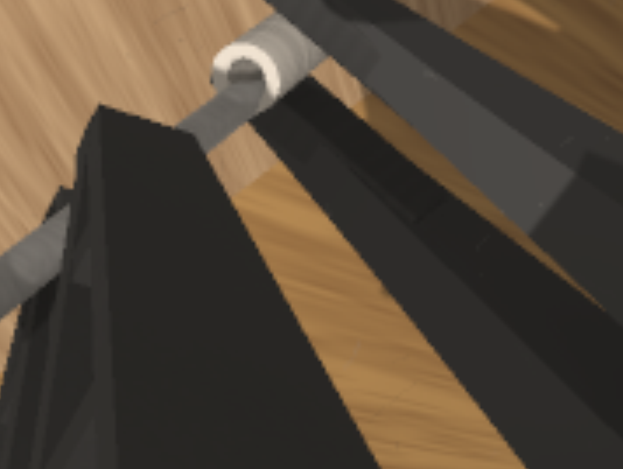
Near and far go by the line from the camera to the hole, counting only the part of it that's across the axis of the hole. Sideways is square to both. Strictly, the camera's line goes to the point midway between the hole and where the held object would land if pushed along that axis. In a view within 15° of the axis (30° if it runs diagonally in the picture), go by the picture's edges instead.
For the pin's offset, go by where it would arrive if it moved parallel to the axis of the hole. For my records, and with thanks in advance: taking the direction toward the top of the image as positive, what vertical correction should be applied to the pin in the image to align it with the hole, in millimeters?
+1.6 mm
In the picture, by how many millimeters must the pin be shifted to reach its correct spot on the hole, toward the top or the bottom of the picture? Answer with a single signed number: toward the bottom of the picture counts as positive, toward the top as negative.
-1.6 mm
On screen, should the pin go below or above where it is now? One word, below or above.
above
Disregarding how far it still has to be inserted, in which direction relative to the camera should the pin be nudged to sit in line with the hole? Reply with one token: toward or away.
away
